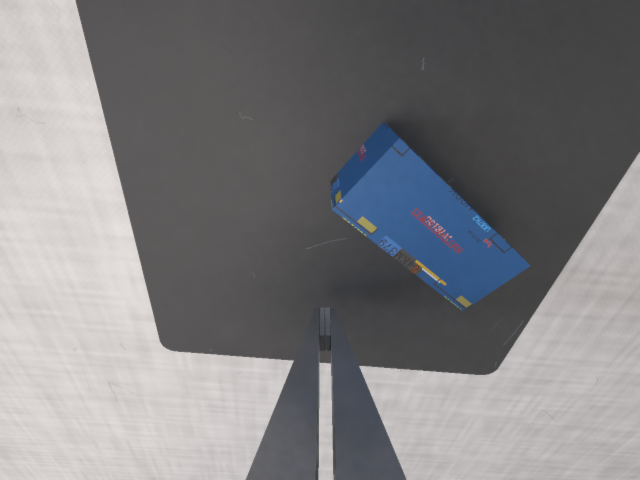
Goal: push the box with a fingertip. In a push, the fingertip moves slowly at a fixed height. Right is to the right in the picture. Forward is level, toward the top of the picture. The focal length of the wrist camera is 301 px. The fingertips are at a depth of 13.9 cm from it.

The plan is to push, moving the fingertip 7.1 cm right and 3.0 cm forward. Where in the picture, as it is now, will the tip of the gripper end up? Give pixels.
(498, 262)

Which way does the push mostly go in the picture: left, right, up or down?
right

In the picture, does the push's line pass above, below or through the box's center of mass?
Below it

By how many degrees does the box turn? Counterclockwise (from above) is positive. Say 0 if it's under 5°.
35

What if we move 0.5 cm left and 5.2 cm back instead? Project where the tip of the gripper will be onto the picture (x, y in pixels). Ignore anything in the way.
(315, 383)
